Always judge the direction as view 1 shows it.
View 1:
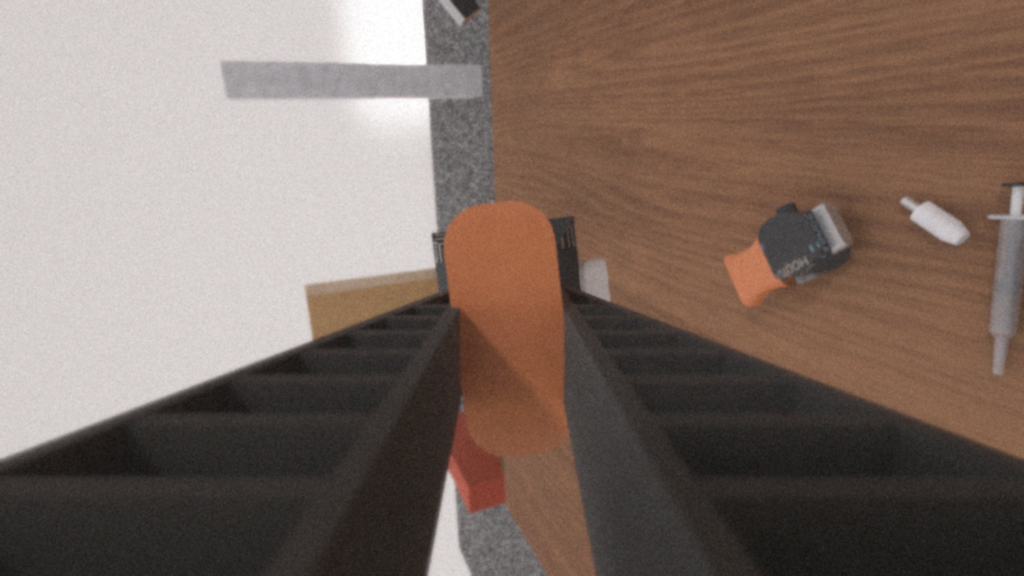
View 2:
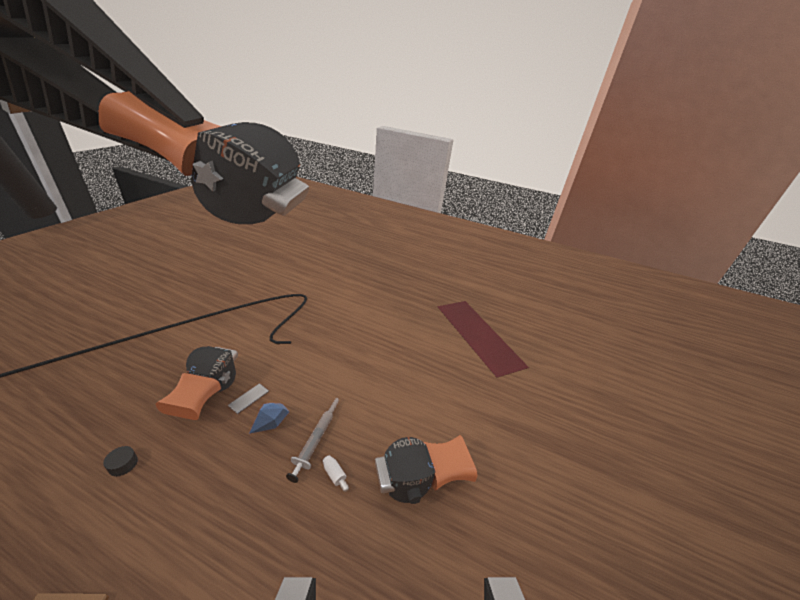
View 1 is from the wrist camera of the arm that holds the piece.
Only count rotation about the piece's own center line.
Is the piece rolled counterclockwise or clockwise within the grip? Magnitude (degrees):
Counterclockwise, 7 degrees
